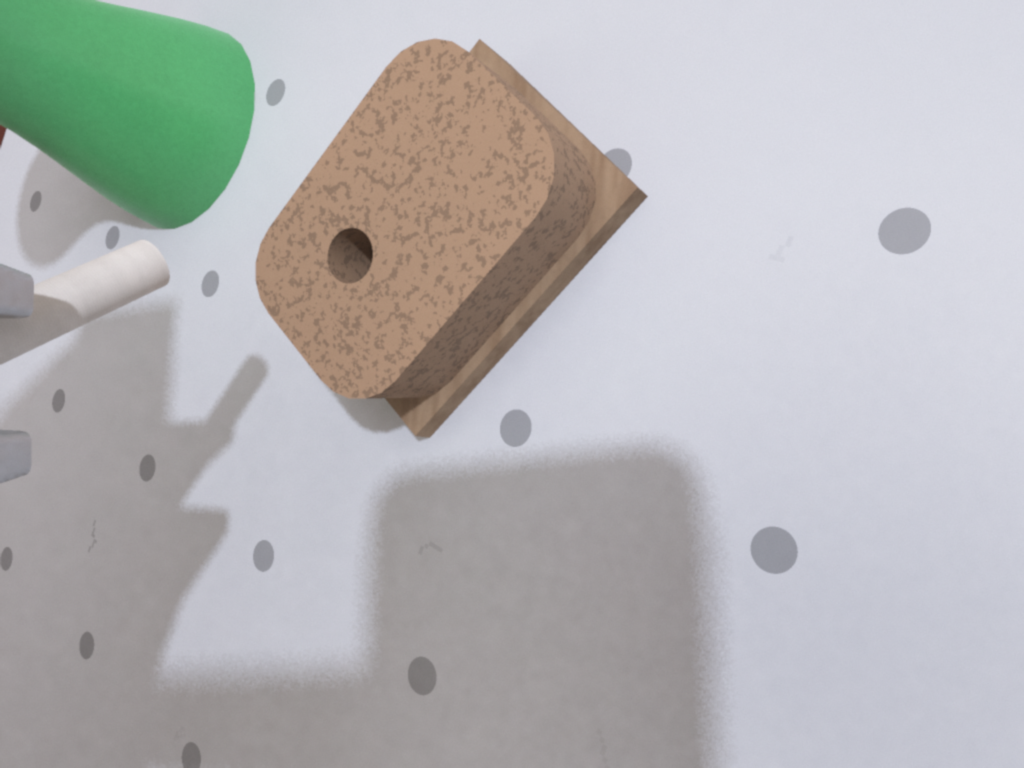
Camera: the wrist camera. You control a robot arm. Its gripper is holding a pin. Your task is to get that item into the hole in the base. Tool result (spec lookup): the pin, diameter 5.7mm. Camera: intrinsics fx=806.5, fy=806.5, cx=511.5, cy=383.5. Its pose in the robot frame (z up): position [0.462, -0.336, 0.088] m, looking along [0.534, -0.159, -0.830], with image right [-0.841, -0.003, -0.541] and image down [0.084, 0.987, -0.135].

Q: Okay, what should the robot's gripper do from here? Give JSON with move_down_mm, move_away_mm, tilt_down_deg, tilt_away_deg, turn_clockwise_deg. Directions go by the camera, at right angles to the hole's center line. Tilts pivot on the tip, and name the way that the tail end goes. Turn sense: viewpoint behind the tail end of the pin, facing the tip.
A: {"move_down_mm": -5.4, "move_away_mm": -15.6, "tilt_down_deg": -31, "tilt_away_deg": -5, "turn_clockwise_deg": 0}
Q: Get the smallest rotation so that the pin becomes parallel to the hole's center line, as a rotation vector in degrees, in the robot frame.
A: [28, -12, 5]
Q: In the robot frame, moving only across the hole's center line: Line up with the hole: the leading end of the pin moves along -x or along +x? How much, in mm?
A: -x, 16 mm
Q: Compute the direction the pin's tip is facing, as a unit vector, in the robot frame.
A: [-0.11, -0.59, -0.80]
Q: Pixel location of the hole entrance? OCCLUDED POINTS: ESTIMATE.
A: (349, 255)
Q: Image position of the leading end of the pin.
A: (152, 263)
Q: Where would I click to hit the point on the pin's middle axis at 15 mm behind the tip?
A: (27, 319)
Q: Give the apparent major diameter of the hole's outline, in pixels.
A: 56 px
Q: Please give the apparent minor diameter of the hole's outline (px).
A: 45 px
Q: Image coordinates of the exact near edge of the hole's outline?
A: (372, 259)
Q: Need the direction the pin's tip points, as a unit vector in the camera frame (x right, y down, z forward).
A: [0.53, -0.48, 0.70]
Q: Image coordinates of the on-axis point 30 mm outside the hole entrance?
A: (142, 206)
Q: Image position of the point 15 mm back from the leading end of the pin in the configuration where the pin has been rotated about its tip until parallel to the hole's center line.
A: (23, 242)
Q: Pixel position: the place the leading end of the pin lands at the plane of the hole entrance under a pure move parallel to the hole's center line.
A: (247, 278)
